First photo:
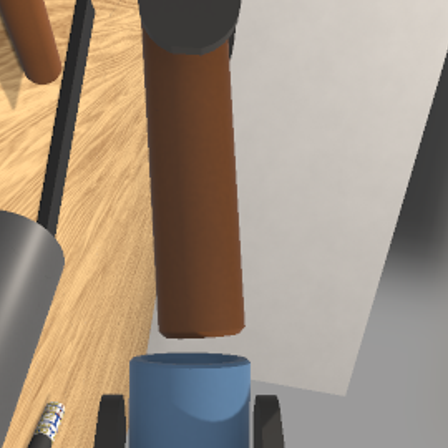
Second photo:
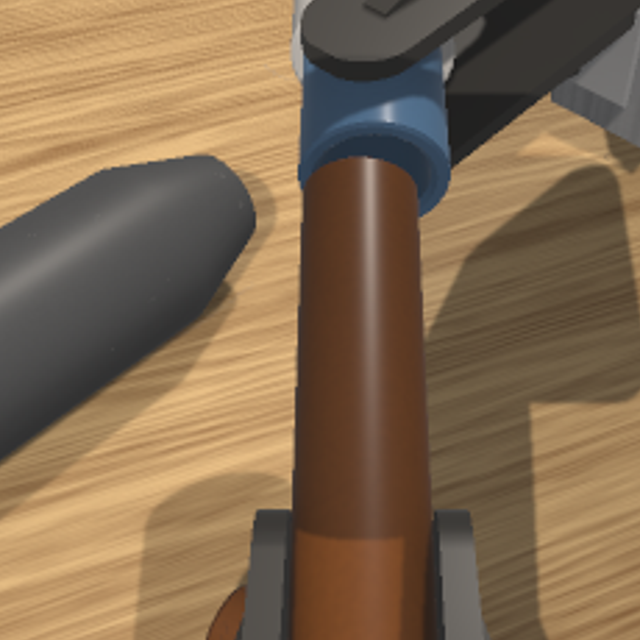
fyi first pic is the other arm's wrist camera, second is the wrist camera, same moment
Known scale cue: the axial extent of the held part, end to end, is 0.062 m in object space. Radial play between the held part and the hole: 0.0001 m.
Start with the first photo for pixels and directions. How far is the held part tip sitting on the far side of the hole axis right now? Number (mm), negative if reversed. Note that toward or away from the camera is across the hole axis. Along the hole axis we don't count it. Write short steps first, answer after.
The first photo: tip at (202, 335), hole at (189, 358)
The second photo: tip at (359, 189), hole at (374, 180)
Let g be the gap along the axis, d the offset away from the first photo's camera, and s the offset to the right in the first photo
s ≈ 1.6 mm
In the first photo it looks 3.1 mm out along the axis: 0.99 g + 0.11 d = 3.1
In the second photo it looks -1.4 mm across the axis (right is positive): -1.0 d + 0.03 s = -1.4
Solving: g = 3.0 mm, d = 1.4 mm
Final answer: 1.4
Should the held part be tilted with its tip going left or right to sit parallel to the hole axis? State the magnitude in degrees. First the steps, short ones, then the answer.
Tip at (202, 335)
30 mm back along its center line: (189, 111)
If it were straight, that would be at (203, 110)
The difference has a component of 14.3 px left
At about 7.46 px/mm, that's 14.3 / 7.46 = 1.9 mm
Its back end leans asin(1.9 / 30) = 4° that way, so its tip points right
Final answer: Left, 4 degrees
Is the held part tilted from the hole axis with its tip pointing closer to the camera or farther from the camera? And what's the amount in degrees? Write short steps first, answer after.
If it were straight, the held part would be seen about 86° from end-on
It's seen about 86° from end-on
Its back end leans 86 - 86 = 0°
Final answer: 0 degrees
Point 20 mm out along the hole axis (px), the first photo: (191, 205)
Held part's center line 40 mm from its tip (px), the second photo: (362, 575)
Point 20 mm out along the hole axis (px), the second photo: (376, 336)
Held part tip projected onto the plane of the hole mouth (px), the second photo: (359, 169)
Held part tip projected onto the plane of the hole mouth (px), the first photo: (202, 357)
